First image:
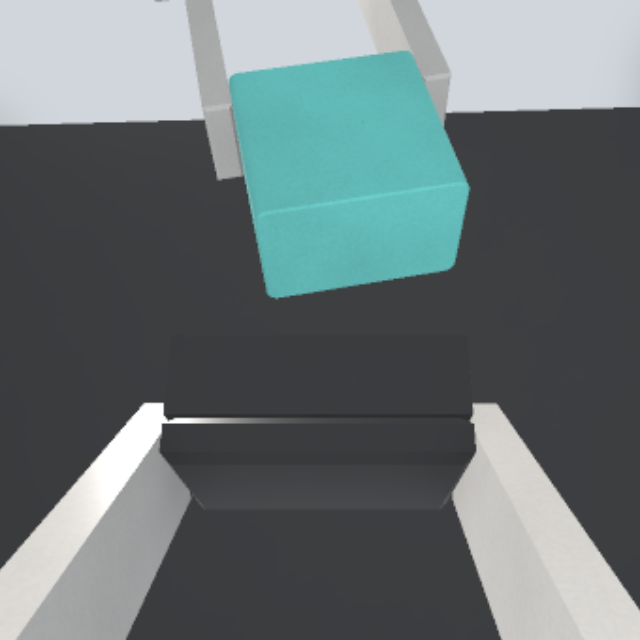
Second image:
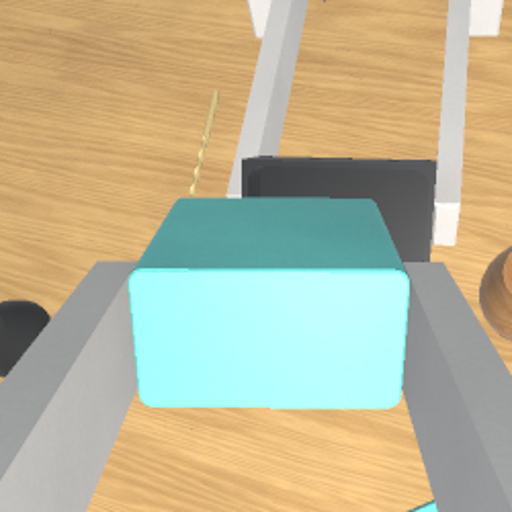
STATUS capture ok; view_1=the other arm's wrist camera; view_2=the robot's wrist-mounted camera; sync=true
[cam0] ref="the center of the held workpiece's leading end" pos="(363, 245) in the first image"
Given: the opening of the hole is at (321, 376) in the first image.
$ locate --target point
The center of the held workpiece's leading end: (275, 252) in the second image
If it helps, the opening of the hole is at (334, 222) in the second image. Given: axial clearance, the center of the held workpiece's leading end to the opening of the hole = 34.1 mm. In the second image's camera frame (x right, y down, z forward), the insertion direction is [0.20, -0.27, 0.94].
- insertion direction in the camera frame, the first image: [0.00, 0.94, -0.34]
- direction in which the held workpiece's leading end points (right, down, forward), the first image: [0.20, 0.86, -0.46]

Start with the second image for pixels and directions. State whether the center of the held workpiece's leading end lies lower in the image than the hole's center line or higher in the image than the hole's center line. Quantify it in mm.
lower, 2.7 mm

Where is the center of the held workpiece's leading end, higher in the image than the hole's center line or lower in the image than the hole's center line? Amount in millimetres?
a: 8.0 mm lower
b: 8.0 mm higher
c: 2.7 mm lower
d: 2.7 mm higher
c

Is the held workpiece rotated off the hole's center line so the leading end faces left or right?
left

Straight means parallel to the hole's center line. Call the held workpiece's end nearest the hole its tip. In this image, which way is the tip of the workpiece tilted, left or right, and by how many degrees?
Left, 11 degrees
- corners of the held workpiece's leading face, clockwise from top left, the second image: (174, 198), (375, 199), (370, 303), (181, 302)

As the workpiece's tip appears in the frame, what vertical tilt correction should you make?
Tip tilted down
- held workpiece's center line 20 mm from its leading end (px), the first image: (345, 185)
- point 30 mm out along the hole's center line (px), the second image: (316, 239)
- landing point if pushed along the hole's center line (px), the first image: (365, 382)
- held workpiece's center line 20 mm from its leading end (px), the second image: (273, 283)
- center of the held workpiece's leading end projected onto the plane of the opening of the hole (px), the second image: (302, 231)
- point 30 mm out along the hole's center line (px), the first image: (323, 252)
